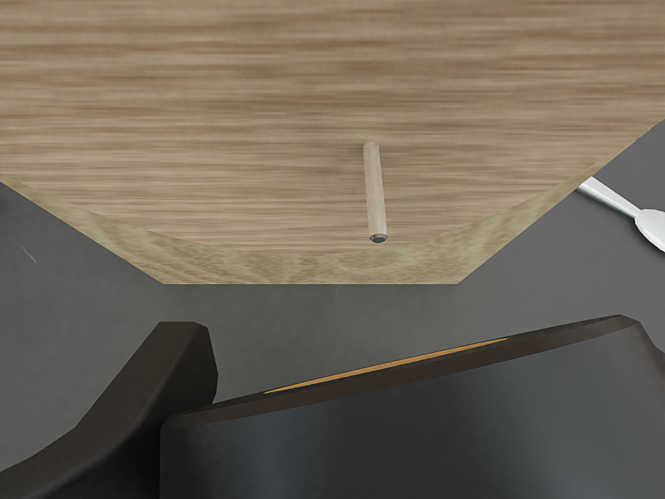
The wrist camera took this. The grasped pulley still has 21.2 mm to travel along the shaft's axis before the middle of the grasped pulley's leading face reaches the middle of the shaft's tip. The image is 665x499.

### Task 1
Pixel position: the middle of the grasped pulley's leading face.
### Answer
(381, 365)

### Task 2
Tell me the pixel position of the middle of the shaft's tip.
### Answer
(378, 240)

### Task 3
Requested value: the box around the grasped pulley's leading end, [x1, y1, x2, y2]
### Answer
[162, 312, 631, 418]

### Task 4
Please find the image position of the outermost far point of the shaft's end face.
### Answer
(378, 243)

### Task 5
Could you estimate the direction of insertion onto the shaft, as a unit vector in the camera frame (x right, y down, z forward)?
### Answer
[0.00, -0.90, 0.43]

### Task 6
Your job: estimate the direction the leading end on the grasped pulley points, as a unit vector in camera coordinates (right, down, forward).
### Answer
[-0.20, -0.90, 0.38]

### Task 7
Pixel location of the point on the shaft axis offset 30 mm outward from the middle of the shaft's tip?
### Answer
(395, 435)

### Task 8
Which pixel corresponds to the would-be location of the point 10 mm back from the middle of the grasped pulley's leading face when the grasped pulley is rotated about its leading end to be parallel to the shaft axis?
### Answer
(387, 445)

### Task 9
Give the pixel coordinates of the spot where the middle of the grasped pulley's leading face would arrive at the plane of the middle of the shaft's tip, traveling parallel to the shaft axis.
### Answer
(372, 240)

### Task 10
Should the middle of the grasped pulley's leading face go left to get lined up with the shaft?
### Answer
no

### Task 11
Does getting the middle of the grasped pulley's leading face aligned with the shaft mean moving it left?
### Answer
no

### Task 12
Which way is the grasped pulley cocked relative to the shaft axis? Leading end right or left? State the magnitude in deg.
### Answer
left, 11 deg

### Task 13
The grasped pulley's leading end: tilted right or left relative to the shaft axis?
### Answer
left

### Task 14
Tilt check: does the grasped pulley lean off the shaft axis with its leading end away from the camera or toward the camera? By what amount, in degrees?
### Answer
toward, 5 deg
